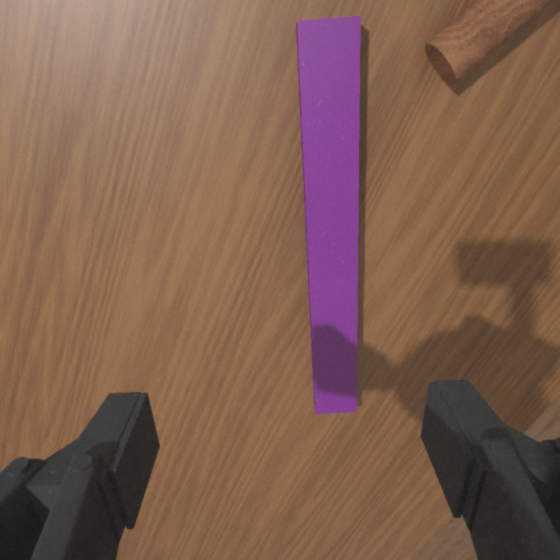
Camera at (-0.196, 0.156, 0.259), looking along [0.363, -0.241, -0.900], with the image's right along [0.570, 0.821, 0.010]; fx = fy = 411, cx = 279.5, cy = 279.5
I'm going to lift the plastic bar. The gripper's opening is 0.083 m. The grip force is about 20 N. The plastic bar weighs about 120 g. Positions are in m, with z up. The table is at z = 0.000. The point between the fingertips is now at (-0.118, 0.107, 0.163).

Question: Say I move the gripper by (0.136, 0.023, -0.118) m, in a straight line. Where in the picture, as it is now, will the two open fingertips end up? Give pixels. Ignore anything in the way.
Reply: (364, 397) and (487, 393)

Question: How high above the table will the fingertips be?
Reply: 0.045 m

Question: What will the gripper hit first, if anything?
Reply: Nothing

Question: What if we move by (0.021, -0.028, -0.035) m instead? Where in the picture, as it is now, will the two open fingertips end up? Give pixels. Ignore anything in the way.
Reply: (160, 418) and (357, 410)

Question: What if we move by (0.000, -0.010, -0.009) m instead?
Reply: (139, 412) and (386, 403)
